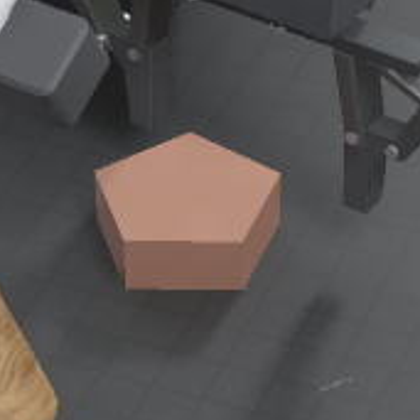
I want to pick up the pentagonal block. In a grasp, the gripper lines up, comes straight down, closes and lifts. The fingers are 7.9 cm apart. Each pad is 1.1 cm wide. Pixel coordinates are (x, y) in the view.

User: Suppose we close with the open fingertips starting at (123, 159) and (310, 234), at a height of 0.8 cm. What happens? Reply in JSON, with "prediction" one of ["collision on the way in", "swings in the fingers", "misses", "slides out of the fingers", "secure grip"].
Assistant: {"prediction": "secure grip"}
